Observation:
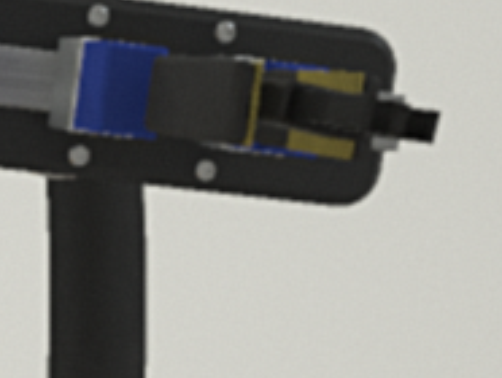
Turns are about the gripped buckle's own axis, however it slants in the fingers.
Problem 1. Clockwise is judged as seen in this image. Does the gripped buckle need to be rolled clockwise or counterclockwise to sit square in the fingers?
Counterclockwise
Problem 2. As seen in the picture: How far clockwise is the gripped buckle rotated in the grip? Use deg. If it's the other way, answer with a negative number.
+6.1
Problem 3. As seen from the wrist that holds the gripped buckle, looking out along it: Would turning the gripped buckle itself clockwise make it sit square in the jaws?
Yes
